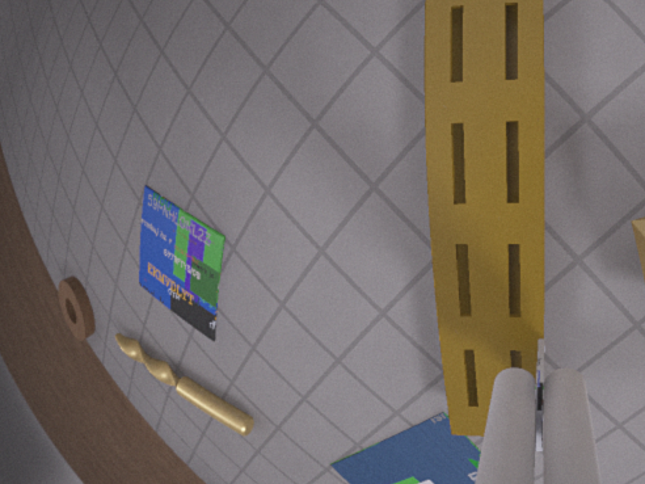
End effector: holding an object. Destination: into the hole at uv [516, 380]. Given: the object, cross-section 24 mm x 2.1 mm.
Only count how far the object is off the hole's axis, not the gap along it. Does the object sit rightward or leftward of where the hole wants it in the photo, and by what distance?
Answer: Rightward, 8.8 mm
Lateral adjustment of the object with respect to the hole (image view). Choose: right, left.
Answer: Left
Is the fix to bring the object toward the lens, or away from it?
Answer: Away from the lens, 6.3 mm.
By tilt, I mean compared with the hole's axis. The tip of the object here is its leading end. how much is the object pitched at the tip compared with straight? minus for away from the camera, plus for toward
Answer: -3.0°
